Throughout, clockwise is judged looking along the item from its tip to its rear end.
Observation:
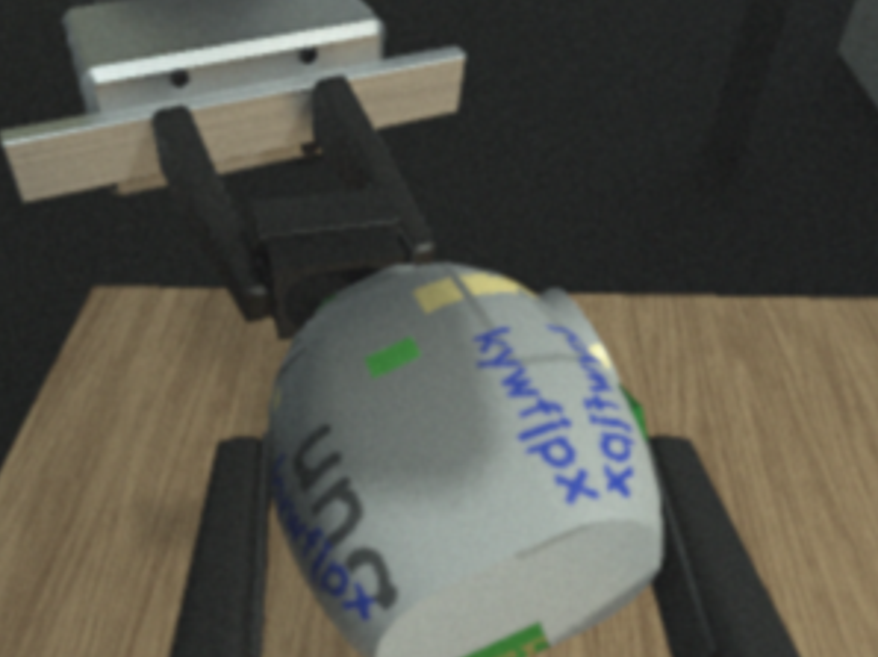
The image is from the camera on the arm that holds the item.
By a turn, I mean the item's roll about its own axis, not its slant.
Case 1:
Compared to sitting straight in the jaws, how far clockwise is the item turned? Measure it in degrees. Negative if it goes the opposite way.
22
